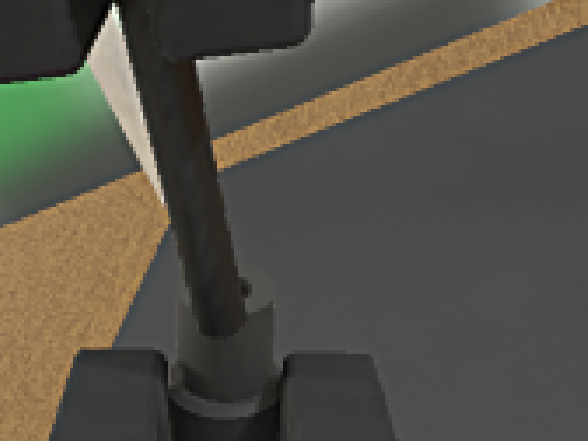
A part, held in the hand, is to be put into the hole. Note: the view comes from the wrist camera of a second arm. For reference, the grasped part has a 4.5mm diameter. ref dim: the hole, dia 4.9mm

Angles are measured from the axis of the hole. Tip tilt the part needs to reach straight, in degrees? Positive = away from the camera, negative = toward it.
-3.7°
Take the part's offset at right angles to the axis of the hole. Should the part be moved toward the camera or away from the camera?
away from the camera
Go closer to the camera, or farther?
Farther.
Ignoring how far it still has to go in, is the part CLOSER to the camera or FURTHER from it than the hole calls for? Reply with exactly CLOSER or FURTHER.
CLOSER
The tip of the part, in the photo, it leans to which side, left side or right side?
right
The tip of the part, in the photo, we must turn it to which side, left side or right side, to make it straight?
left
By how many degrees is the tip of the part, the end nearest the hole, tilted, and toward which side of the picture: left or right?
10.7° to the right
